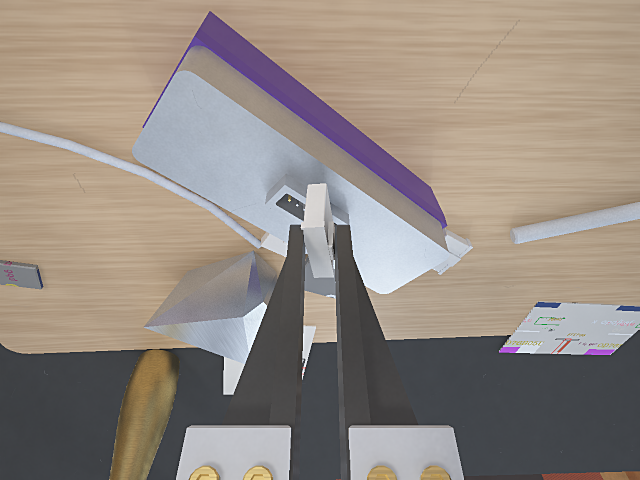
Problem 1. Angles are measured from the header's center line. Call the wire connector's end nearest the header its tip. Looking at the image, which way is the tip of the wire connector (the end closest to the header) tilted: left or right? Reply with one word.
right
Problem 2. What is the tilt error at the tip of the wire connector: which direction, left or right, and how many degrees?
Right, 2°
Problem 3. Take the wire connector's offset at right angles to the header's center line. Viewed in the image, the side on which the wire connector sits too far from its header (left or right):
Right
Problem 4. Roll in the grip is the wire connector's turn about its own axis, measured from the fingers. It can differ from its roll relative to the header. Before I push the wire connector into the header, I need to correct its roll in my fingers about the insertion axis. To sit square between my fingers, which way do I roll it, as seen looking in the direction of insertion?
Clockwise
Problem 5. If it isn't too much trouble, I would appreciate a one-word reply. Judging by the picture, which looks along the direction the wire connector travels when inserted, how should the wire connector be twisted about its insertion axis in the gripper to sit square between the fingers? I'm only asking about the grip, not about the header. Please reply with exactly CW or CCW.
CW
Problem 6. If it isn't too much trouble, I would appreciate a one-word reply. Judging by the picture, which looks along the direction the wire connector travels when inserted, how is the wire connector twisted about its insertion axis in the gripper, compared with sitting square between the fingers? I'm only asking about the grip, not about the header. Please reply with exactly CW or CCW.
CCW
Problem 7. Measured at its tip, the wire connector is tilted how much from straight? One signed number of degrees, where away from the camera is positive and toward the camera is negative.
-3°
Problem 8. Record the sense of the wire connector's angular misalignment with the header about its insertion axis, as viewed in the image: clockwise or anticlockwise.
clockwise
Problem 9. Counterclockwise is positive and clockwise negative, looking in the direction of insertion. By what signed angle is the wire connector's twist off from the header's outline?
-42°
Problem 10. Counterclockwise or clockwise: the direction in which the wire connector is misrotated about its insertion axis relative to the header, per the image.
clockwise
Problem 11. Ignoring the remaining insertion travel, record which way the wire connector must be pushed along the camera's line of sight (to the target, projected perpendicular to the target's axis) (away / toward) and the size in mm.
Away, 5.0 mm
